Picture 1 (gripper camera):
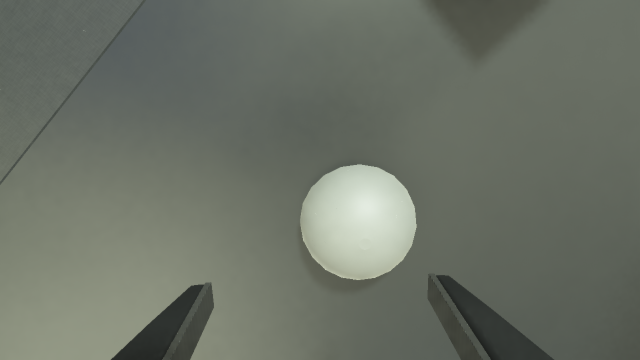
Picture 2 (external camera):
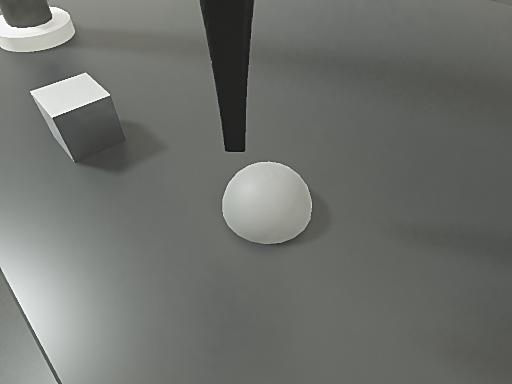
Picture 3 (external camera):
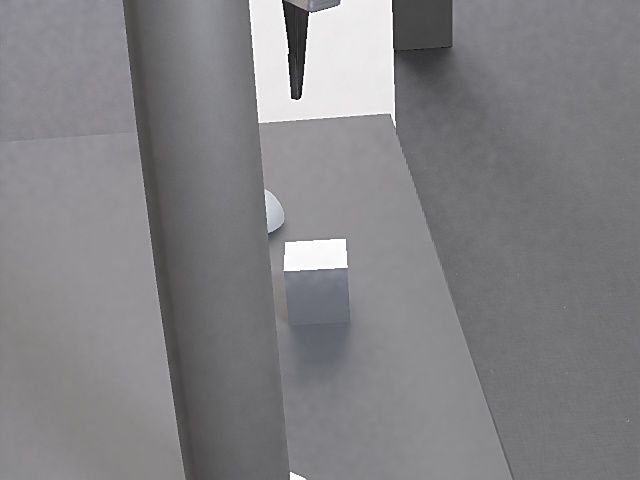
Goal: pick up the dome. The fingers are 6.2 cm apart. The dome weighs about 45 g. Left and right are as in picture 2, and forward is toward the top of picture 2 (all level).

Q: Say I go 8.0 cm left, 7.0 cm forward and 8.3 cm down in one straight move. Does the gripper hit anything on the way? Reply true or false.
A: false
